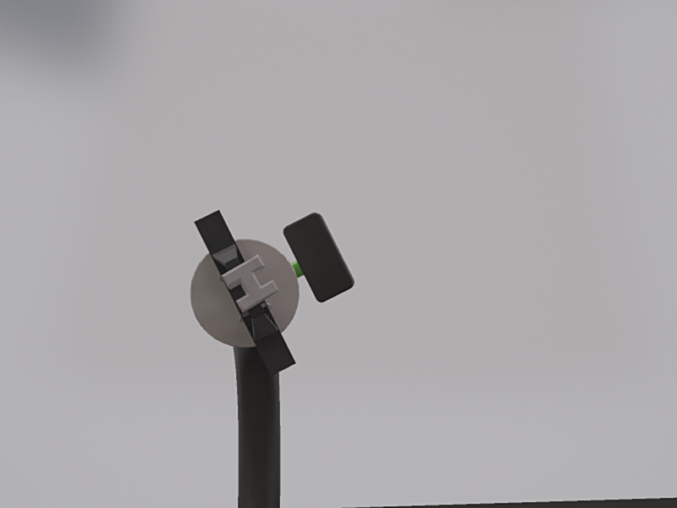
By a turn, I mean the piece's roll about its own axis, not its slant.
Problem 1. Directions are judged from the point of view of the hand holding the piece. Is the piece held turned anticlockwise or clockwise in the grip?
clockwise
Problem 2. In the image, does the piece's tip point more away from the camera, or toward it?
toward
